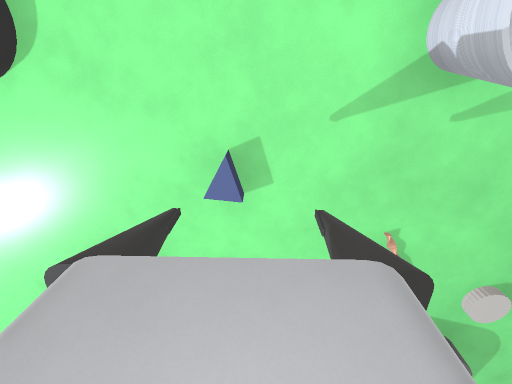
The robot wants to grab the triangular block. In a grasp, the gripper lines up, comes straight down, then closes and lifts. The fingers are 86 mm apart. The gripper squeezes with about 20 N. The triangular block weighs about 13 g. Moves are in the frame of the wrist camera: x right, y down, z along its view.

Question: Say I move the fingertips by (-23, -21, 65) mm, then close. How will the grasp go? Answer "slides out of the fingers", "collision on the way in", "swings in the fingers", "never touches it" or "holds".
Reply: holds

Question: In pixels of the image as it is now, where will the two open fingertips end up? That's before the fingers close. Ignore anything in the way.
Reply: (176, 182) and (272, 183)

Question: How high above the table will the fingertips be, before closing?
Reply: 12 mm

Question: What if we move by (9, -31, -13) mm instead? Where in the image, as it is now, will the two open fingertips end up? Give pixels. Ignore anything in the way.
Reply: (189, 160) and (335, 161)

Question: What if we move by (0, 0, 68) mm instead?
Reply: (202, 205) and (297, 206)
